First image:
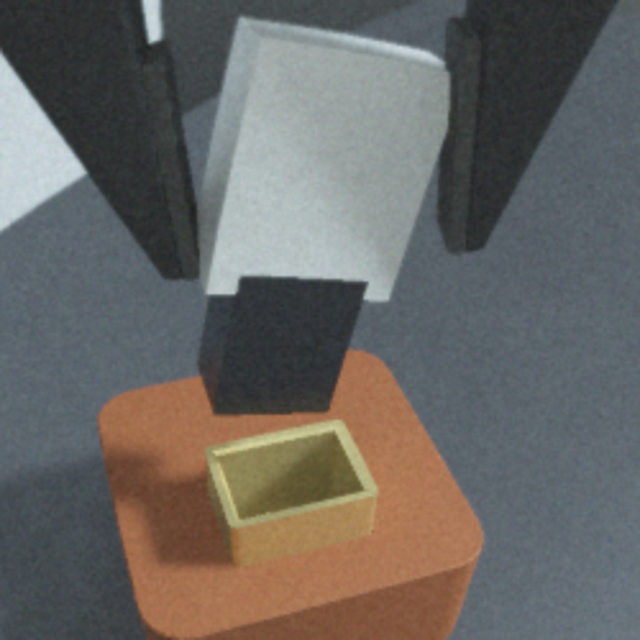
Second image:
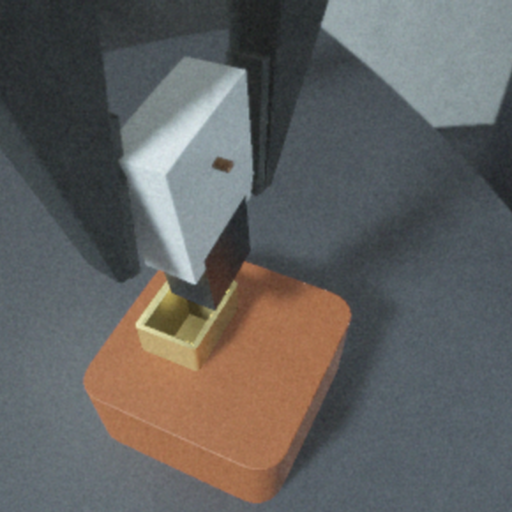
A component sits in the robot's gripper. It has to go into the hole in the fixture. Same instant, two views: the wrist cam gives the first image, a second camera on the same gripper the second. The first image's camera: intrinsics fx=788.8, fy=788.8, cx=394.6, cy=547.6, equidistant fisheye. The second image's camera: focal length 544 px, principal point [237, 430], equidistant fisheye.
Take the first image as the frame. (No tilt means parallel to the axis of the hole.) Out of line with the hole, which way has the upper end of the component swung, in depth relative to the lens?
Away from the lens
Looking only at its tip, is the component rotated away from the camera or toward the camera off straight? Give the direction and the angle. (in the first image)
Toward the camera, 6.3°
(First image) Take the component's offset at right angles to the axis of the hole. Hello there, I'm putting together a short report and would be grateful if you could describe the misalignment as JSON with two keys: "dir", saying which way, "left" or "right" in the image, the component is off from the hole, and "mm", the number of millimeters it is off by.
{"dir": "left", "mm": 4.6}
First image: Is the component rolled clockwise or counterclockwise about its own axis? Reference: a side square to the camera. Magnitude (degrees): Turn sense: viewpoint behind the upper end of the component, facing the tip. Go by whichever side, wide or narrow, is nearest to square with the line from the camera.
22.3° counterclockwise
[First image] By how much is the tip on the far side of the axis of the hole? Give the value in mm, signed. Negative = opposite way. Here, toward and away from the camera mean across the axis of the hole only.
5.4
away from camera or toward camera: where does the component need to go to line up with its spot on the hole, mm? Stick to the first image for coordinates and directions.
toward camera, 5.4 mm
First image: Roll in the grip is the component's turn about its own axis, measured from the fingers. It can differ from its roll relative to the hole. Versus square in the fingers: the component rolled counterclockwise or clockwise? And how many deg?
14.1° counterclockwise
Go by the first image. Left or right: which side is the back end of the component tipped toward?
Right
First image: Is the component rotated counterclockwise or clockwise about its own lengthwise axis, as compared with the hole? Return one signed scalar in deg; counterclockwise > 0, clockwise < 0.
-1.2
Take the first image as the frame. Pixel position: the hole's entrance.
[289, 470]
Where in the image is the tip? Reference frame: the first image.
[261, 391]
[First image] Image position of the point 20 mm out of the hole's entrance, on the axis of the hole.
[292, 375]
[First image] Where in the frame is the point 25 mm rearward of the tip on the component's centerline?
[296, 247]
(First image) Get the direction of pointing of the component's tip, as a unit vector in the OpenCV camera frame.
[-0.29, 0.68, 0.68]
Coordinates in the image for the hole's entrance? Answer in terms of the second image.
[187, 303]
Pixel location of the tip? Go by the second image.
[211, 273]
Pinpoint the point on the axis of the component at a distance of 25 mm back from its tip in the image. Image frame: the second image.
[198, 212]
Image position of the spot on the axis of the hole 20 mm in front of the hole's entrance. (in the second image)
[179, 250]
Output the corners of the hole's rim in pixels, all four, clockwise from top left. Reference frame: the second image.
[182, 269], [229, 285], [192, 342], [143, 323]
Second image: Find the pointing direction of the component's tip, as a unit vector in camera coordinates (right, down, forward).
[0.07, 0.23, 0.97]
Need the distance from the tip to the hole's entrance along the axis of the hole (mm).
12.0
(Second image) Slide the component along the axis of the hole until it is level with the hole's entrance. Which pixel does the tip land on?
[214, 304]
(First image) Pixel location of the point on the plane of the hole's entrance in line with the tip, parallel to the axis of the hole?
[261, 446]
